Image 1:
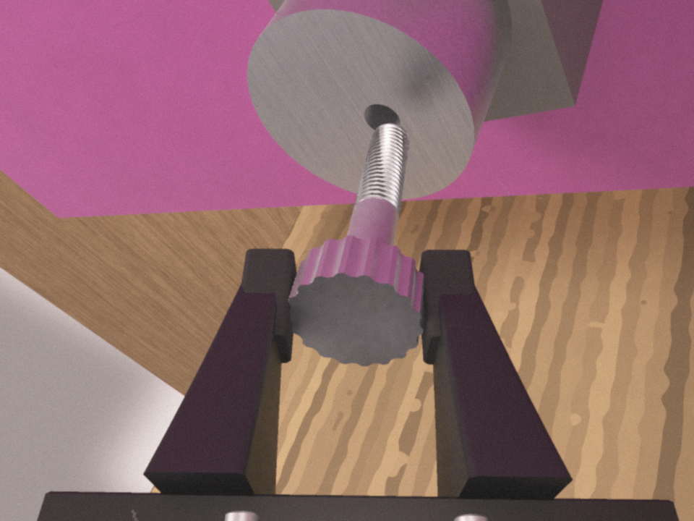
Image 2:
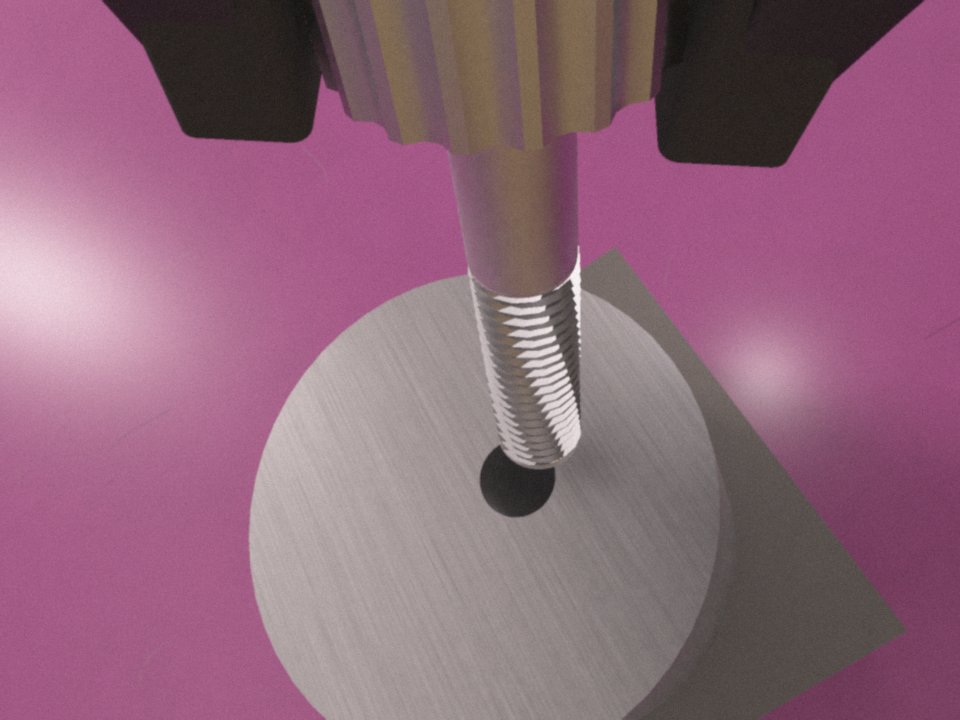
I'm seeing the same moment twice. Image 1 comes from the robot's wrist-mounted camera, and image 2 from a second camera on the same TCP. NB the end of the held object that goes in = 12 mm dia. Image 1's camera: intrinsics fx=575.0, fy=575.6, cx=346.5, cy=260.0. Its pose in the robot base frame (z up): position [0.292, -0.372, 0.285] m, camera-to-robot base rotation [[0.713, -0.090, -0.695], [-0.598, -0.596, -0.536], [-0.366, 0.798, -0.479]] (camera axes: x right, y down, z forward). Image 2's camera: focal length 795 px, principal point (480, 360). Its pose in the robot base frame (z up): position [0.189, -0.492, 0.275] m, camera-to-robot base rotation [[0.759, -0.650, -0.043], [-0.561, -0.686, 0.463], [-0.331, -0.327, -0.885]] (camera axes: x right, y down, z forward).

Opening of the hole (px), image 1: (382, 119)
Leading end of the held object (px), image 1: (390, 140)
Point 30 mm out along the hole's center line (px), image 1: (347, 189)
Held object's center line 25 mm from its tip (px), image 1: (381, 188)
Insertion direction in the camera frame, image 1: [0.37, -0.80, 0.48]
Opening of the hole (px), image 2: (517, 477)
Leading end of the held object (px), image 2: (539, 433)
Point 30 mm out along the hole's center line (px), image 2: (445, 429)
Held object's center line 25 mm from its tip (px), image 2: (529, 325)
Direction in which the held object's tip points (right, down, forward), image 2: [0.11, 0.58, 0.81]
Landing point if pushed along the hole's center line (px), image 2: (558, 451)
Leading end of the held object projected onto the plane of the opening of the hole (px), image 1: (402, 115)
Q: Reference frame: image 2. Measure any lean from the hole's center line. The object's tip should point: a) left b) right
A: b
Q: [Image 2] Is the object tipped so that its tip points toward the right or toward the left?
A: Its tip points toward the left.
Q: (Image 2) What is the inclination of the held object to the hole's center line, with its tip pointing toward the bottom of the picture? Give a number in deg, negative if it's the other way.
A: 15
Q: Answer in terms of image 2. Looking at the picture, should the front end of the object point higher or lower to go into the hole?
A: higher
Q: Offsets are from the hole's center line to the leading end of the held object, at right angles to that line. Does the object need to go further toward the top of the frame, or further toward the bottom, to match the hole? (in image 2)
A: Further toward the bottom
